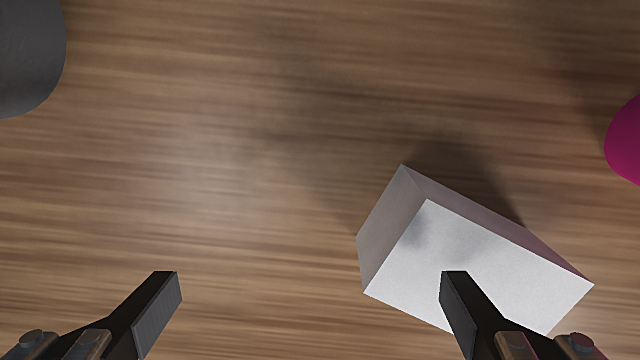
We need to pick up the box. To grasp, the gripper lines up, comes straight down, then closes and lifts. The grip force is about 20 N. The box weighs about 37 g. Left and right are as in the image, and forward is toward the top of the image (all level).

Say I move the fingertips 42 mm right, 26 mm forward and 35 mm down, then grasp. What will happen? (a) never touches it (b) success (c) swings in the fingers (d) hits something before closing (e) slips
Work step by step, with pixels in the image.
Open fingertips: [306, 181] and [523, 179]
Their height above the table: 22 mm
Way in: clear.
The fingers overlap it by 23 mm from their tips.
They meet a corner or a slope.
That's too steep for friction to hold.
Answer: e

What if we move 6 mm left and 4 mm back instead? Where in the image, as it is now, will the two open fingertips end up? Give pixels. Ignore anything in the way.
[164, 293] and [420, 294]
